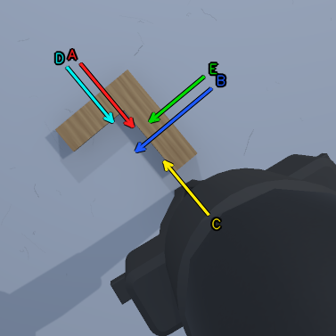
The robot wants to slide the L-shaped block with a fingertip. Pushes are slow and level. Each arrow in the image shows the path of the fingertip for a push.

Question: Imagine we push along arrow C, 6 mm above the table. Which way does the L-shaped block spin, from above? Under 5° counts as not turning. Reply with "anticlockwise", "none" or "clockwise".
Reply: none
